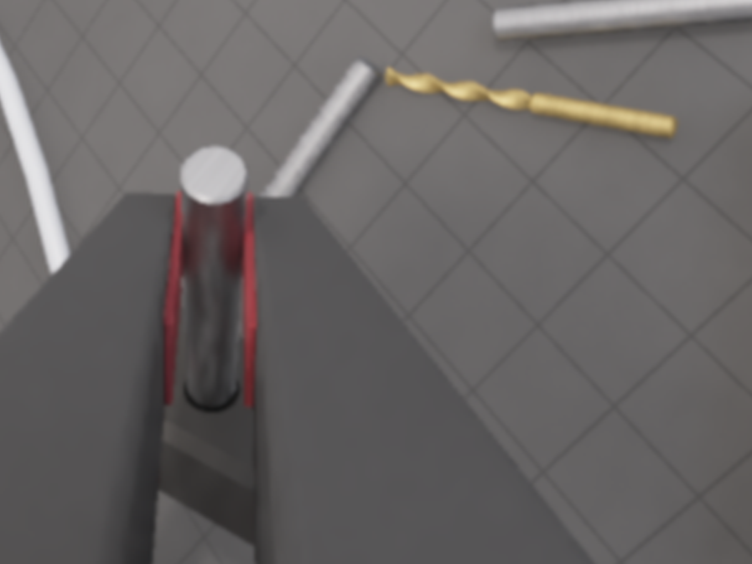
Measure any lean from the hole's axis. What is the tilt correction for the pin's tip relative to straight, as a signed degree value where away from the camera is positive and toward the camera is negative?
-15°
